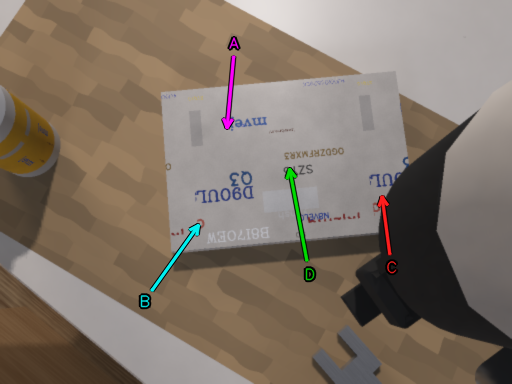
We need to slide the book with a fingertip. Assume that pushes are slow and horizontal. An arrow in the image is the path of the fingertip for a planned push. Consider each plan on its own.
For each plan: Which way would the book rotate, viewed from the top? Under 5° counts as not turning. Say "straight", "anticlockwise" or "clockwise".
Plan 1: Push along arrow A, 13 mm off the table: anticlockwise
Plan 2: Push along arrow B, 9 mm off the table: clockwise
